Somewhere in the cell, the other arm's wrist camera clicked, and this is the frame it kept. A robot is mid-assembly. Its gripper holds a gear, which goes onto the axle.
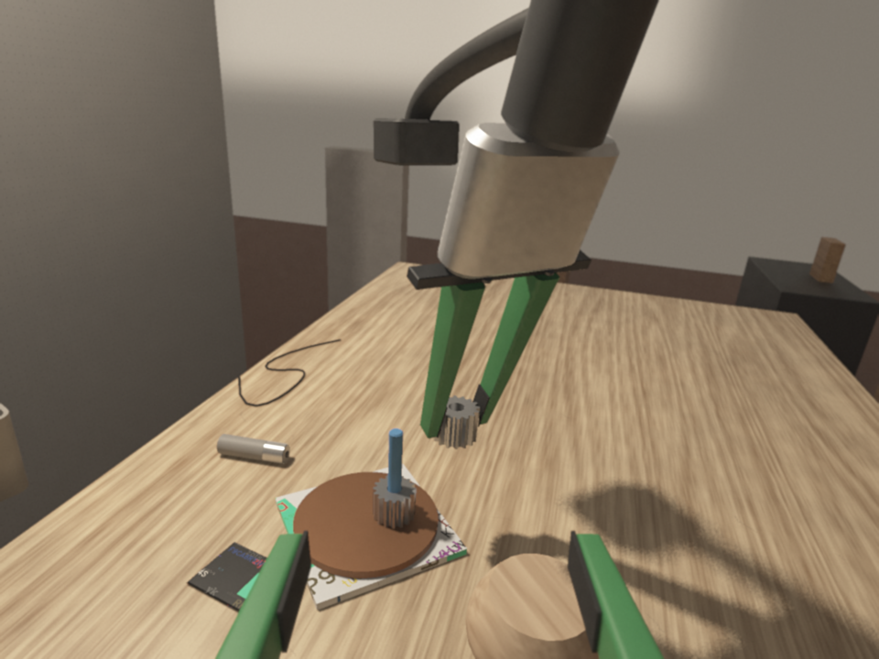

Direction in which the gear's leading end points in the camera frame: [-0.05, 0.92, 0.38]
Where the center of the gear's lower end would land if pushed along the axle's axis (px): [454, 436]
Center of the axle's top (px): [396, 431]
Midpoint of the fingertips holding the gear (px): [453, 425]
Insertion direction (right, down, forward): [-0.05, 0.92, 0.38]
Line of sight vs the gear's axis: 57 deg
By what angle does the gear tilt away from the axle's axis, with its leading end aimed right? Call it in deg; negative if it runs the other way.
0
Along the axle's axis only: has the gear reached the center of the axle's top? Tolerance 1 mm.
Yes
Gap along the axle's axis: 0.2 mm
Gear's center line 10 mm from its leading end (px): [455, 421]
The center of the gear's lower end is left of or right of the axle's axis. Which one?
Right
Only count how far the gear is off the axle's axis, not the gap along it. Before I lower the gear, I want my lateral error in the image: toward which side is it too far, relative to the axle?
The right.
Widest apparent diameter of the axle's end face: 11 px
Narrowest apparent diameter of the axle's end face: 6 px
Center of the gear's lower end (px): [454, 436]
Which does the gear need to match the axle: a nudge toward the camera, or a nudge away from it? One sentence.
It needs a nudge away from the camera.
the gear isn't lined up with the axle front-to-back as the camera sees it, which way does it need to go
back, away from the camera
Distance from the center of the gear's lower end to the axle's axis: 33.6 mm
